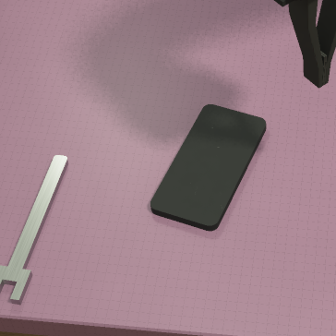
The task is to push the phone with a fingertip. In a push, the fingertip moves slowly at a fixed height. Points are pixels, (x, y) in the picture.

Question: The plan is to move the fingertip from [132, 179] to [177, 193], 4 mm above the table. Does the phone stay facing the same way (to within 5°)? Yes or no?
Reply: No
